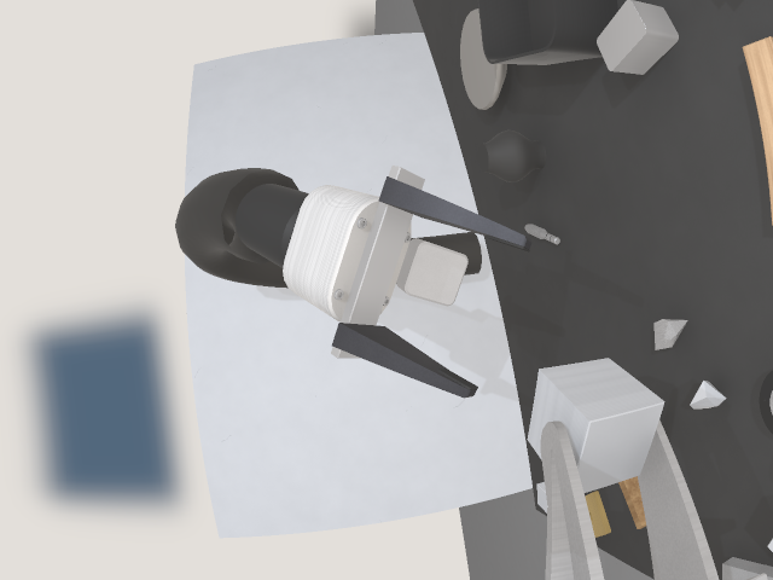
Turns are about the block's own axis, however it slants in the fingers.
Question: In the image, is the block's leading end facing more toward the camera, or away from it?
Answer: away

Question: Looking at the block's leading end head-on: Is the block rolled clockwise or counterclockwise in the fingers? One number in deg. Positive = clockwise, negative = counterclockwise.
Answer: 1
